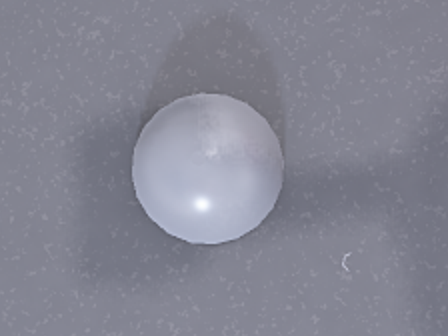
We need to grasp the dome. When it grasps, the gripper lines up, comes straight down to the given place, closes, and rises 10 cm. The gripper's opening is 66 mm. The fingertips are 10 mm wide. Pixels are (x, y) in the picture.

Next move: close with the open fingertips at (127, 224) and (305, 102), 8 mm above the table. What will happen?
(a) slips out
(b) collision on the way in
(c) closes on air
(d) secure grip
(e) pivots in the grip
d
